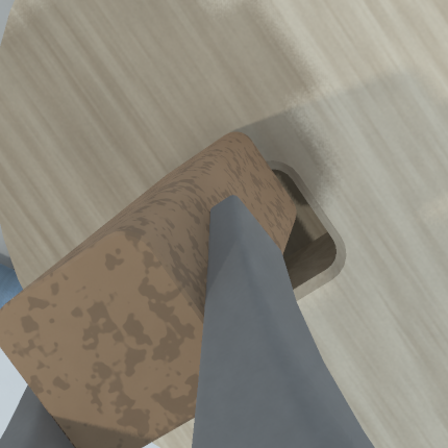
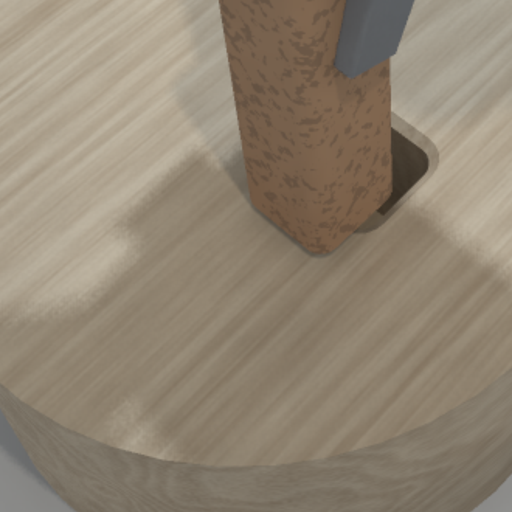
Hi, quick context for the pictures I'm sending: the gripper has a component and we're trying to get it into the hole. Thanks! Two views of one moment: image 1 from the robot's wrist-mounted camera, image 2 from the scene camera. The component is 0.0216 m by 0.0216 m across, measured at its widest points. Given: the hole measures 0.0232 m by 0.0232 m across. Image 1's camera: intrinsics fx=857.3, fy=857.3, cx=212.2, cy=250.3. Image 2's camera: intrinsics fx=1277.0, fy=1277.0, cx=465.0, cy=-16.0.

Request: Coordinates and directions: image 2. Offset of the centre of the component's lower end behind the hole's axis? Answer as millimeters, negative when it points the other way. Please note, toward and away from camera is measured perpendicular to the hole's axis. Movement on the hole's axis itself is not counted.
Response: -8.0

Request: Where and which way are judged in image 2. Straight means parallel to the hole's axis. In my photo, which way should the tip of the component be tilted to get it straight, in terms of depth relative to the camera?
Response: Away from the camera

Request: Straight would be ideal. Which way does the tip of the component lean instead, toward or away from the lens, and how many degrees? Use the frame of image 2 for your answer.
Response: Toward the lens, 2°
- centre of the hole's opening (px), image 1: (262, 242)
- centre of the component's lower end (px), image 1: (226, 201)
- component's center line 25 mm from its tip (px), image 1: (203, 232)
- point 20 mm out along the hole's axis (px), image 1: (245, 270)
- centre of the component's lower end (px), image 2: (321, 193)
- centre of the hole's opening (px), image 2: (357, 160)
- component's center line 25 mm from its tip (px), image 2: (314, 116)
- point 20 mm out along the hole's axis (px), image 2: (354, 103)
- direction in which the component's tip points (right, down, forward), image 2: [-0.04, 0.67, 0.74]
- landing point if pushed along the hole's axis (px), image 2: (321, 198)
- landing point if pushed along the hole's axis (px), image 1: (228, 199)
